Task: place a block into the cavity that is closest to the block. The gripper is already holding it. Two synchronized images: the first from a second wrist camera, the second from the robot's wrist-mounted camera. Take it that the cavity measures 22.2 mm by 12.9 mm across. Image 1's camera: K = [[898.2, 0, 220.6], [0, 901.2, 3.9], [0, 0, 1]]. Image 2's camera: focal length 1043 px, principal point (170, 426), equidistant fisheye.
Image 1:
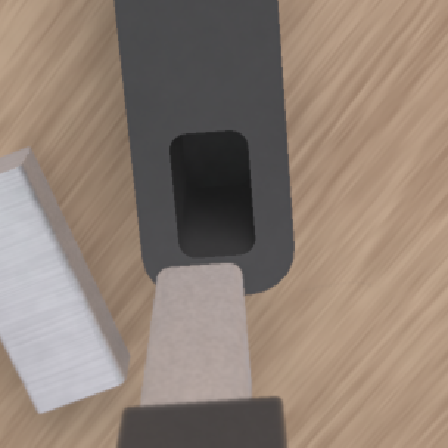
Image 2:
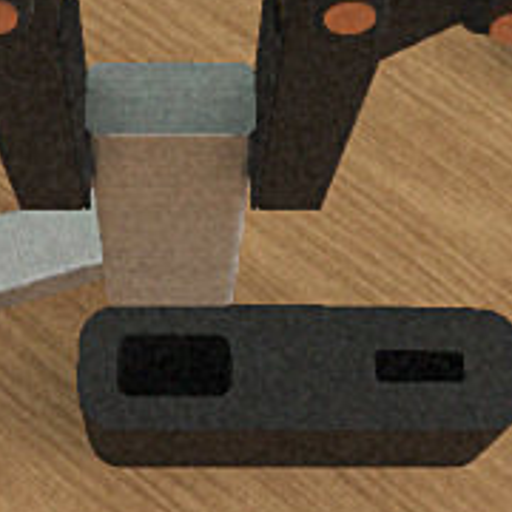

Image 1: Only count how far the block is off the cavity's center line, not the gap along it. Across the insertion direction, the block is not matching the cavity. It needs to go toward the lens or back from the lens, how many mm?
Toward the lens, 1 mm.

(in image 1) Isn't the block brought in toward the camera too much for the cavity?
No

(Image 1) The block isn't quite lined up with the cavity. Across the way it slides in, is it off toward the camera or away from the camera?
away
